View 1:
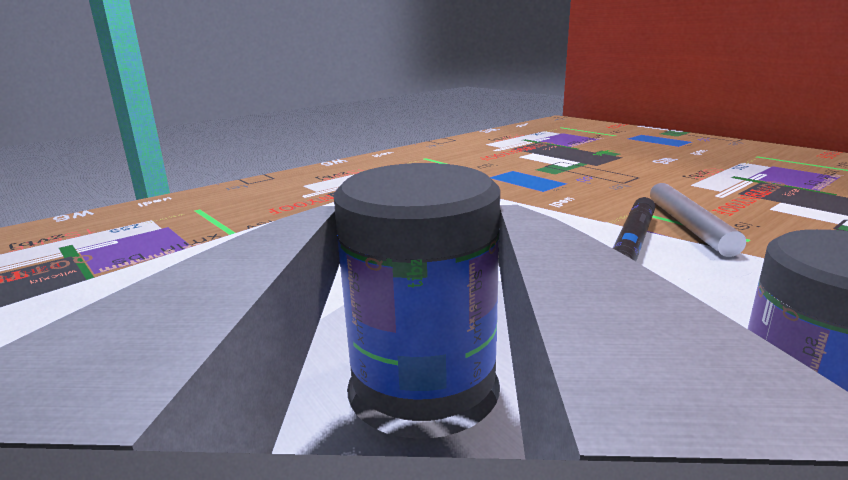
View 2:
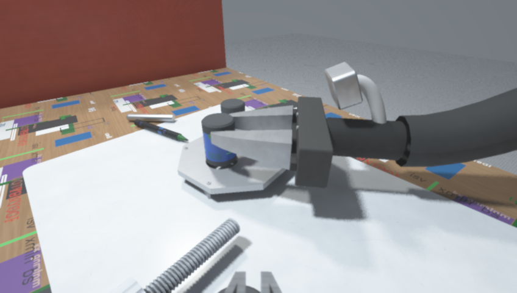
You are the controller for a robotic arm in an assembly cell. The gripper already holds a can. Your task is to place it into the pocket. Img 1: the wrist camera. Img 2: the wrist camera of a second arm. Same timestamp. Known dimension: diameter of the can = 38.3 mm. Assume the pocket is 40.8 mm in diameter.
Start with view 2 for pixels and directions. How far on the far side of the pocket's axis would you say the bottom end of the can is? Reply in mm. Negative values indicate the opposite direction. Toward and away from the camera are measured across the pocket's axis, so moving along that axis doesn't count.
0.2
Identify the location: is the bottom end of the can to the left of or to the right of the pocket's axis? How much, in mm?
0.6 mm left
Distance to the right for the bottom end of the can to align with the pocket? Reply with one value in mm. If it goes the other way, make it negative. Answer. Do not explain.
0.6
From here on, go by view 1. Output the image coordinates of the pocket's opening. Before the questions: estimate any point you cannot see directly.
(423,383)
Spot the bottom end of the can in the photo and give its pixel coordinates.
(423,376)
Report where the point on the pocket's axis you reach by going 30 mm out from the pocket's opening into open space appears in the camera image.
(420,283)
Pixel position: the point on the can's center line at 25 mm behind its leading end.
(420,294)
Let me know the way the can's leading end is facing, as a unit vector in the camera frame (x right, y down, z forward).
[0.03, 0.92, 0.38]
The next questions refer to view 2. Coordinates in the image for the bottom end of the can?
(221,158)
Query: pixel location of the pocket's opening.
(221,159)
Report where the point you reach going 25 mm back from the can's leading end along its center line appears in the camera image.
(219,141)
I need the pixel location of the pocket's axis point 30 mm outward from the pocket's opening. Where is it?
(220,138)
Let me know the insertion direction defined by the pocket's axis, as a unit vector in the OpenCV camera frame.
[0.02, 0.85, 0.52]
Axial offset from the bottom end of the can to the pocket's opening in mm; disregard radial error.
1.8 mm
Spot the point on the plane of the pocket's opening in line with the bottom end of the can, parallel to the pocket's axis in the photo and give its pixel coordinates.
(221,159)
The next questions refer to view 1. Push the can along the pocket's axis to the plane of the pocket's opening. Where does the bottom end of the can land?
(423,382)
